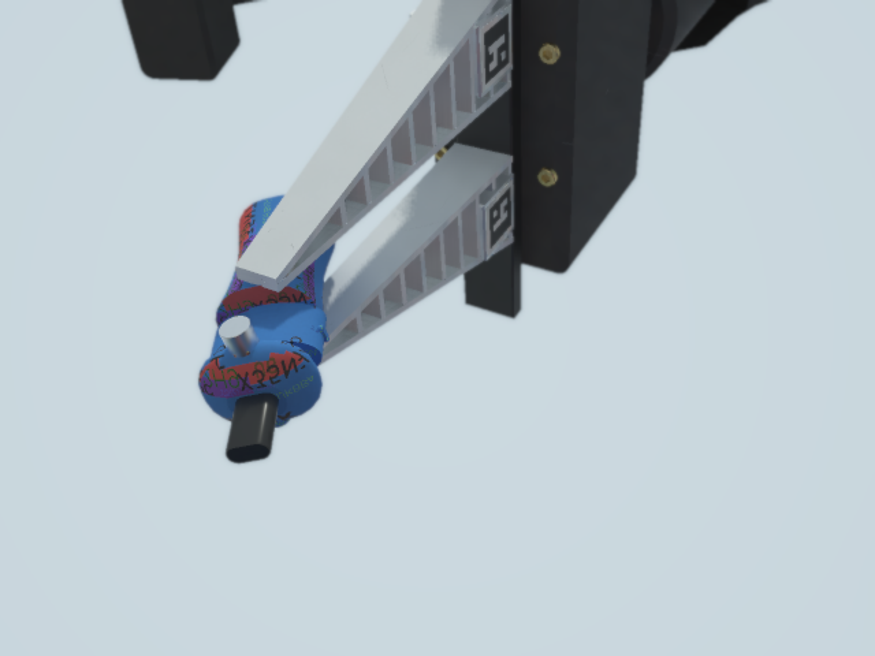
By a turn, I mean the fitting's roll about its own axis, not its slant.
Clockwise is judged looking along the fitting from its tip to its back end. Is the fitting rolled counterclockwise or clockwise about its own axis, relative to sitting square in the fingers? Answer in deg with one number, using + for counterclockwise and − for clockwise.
11
